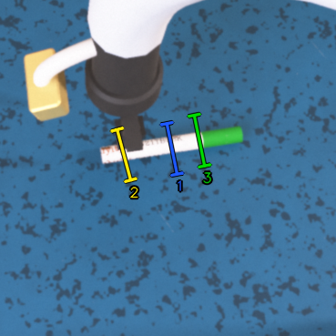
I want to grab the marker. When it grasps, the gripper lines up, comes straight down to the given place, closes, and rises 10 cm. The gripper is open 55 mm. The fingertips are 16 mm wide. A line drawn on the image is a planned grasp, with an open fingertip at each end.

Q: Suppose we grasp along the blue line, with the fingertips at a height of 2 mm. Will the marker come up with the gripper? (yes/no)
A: yes
